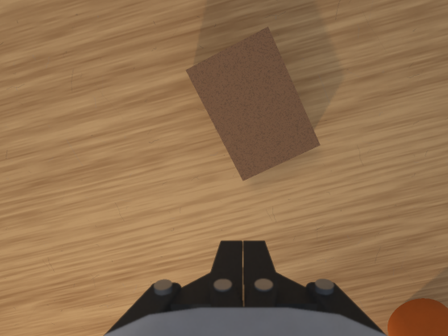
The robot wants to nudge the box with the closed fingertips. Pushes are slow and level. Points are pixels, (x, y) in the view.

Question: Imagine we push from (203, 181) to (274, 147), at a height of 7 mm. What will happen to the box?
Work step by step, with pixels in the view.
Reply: In the view, it goes mostly right.
The center of mass is at (253, 105).
The push's line passes below the center of mass.
Pushing right, below the center of mass, turns it counterclockwise.
Answer: It slides, and turns counterclockwise by about 45° (seen from above).
